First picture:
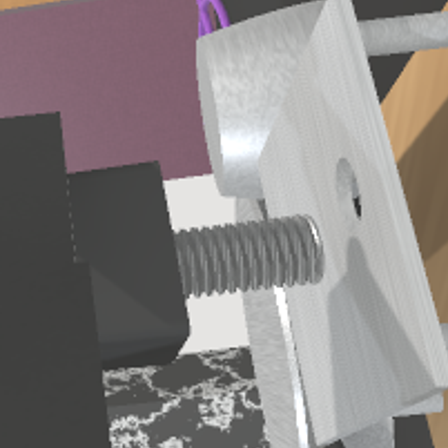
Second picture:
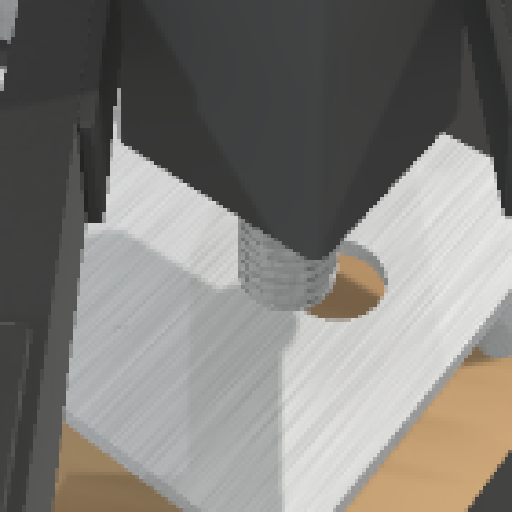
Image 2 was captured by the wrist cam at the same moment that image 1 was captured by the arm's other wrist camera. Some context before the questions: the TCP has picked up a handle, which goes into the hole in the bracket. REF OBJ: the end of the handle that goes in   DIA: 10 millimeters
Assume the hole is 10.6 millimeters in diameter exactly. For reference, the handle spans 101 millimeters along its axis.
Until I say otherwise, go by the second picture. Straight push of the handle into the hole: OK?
Not yet. Tilt the handle's back end 2 deg away from the camera, pivoting on its tip. Move the handle 5 mm right and 5 mm away from the camera. Then slide it straight in.
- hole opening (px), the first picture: (347, 195)
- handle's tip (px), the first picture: (313, 248)
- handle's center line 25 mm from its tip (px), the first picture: (133, 269)
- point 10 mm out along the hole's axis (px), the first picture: (275, 202)
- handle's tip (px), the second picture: (287, 272)
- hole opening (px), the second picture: (335, 278)
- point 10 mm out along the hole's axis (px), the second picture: (336, 208)
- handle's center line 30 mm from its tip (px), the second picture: (291, 46)
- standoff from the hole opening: 6 mm
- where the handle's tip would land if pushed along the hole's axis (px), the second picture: (287, 315)
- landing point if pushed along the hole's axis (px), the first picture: (357, 243)

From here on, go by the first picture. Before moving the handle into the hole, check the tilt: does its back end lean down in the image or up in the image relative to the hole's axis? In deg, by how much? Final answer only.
down, 1 deg
